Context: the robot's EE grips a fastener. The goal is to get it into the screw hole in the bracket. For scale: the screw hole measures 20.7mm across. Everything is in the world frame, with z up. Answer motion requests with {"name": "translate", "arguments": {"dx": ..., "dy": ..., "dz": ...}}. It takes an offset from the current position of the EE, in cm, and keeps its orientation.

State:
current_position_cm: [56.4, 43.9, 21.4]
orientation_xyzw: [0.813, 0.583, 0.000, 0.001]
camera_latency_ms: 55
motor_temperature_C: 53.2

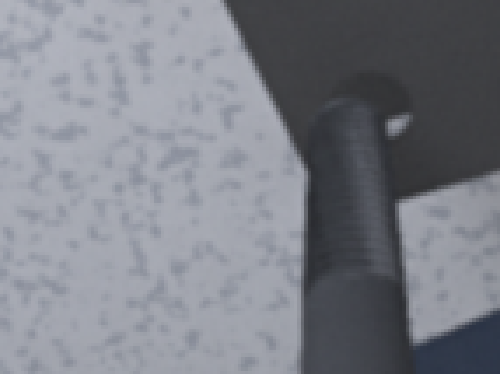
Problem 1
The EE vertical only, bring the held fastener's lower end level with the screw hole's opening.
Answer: {"name": "translate", "arguments": {"dx": 0.0, "dy": 0.0, "dz": -0.3}}
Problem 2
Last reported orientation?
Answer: [0.813, 0.583, 0.000, 0.001]
